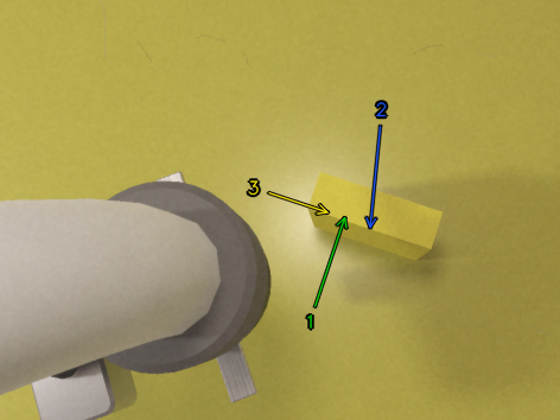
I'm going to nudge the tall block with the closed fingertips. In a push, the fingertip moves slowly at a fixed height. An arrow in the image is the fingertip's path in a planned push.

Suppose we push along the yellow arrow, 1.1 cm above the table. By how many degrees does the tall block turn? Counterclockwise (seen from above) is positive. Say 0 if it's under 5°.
0
